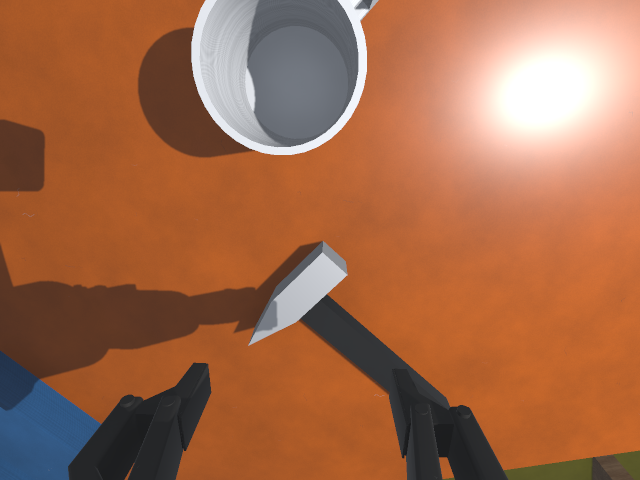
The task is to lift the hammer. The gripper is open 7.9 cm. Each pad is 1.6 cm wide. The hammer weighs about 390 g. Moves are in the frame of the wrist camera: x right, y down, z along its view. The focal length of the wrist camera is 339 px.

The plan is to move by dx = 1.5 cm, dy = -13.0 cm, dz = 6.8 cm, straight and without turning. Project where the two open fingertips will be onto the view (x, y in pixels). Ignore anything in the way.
(268, 131) and (391, 133)

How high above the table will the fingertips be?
1.6 cm

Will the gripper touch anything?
Yes.

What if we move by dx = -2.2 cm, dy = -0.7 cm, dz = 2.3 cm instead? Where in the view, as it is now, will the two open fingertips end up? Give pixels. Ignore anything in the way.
(181, 345) and (337, 349)

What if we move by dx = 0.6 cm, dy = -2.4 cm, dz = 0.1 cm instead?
(223, 322) and (403, 327)

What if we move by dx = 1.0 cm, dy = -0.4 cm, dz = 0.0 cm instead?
(232, 369) and (412, 374)

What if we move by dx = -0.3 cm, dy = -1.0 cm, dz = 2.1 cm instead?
(218, 341) and (376, 346)

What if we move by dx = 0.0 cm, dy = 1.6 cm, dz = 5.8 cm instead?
(240, 365) and (370, 369)

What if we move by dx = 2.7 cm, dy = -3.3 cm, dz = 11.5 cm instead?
(292, 275) and (394, 277)

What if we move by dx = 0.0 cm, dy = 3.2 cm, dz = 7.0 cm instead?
(245, 383) and (367, 387)
